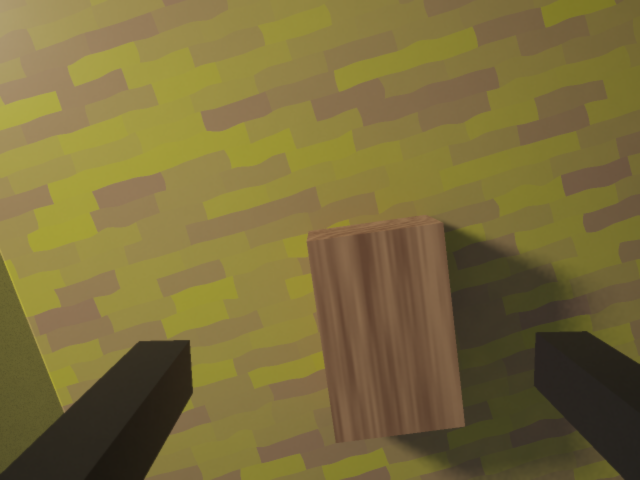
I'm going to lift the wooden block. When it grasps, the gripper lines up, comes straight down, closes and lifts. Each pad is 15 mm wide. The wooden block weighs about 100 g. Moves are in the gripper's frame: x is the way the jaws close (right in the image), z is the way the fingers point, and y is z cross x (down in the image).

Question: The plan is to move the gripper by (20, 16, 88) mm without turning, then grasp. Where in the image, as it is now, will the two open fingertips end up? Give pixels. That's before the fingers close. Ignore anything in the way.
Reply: (287, 323) and (496, 319)

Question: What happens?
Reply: It's held firmly, and lifts cleanly.

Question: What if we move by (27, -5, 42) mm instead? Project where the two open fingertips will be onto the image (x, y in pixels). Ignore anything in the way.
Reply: (297, 303) and (561, 297)

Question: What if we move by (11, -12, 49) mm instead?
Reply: (253, 282) and (509, 276)

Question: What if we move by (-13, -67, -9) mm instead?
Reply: (113, 117) and (500, 107)

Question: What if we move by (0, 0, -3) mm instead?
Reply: (190, 368) and (536, 361)

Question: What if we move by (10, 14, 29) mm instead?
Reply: (247, 369) and (526, 363)

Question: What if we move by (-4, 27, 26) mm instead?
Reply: (203, 413) and (485, 408)

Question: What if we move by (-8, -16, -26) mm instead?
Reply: (122, 340) and (544, 331)
